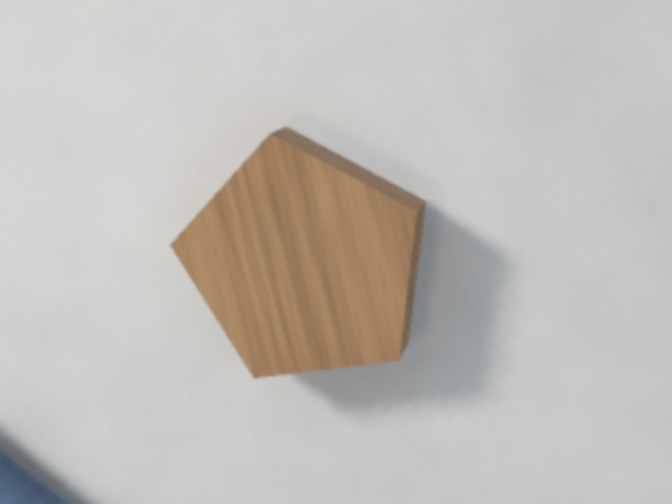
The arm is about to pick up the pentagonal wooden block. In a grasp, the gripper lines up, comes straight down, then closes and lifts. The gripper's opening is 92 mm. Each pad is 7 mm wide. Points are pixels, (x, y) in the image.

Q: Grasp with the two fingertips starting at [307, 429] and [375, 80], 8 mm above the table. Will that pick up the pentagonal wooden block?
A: Yes
